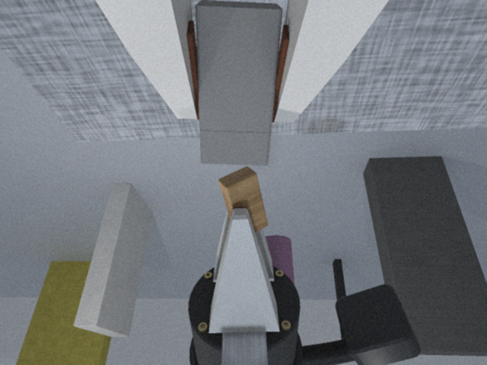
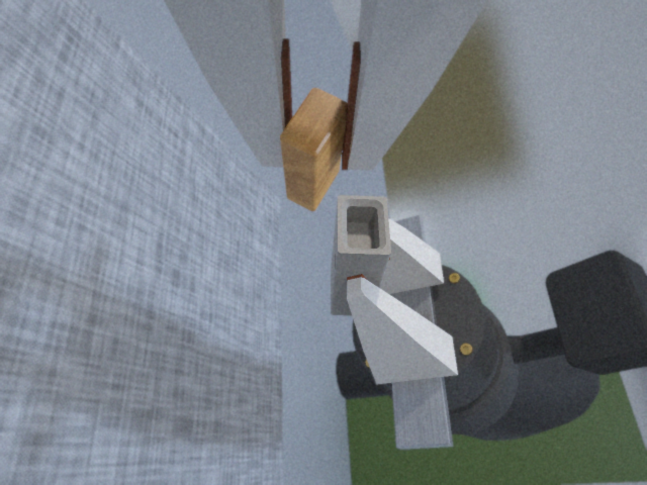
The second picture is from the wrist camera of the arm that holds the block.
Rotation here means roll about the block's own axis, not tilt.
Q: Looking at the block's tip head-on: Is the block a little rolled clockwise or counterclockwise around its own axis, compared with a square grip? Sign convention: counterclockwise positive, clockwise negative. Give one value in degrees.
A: 27
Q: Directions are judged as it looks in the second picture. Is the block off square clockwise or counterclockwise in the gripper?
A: Clockwise
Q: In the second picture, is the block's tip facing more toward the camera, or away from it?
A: Away
